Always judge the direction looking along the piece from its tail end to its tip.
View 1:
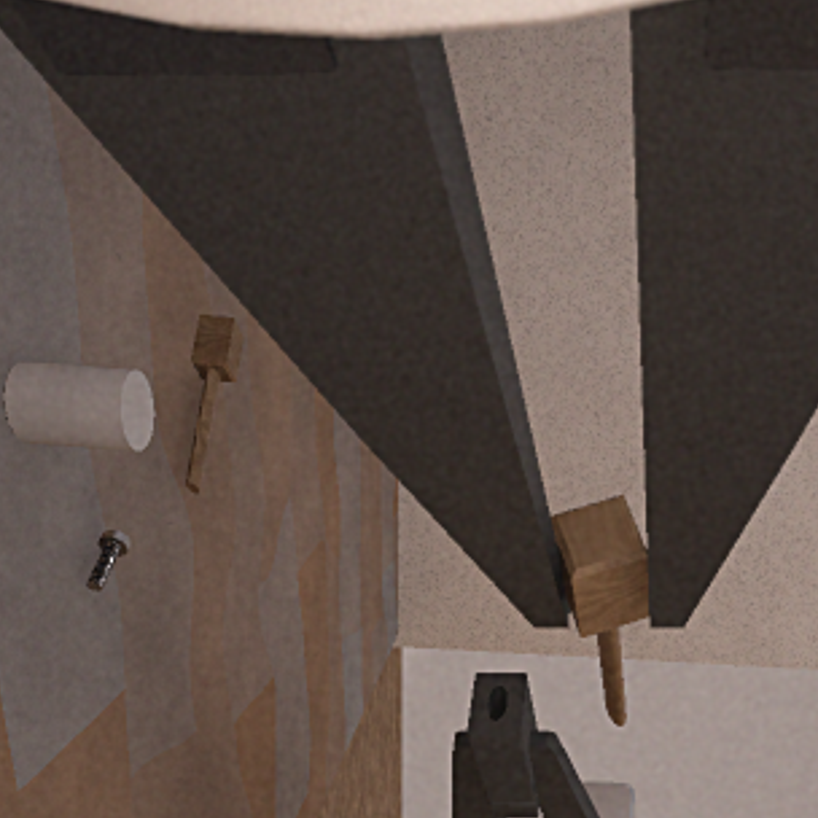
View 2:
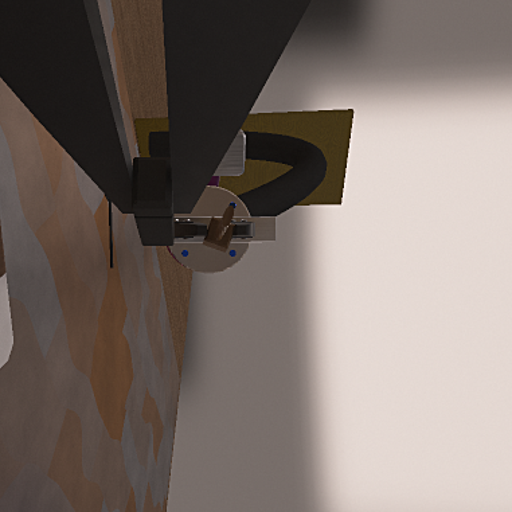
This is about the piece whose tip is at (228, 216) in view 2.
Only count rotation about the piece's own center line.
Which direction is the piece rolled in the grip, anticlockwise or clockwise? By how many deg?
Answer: 20° anticlockwise

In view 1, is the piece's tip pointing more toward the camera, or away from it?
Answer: away
